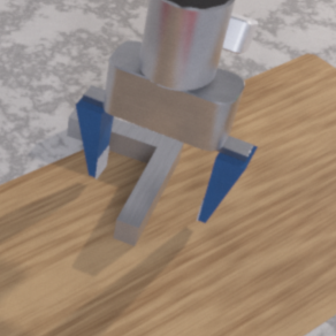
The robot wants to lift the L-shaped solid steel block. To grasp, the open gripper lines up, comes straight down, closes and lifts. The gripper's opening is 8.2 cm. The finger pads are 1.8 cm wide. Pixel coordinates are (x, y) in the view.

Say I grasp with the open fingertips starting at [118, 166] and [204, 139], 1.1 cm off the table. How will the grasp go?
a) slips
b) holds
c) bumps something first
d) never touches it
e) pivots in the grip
b
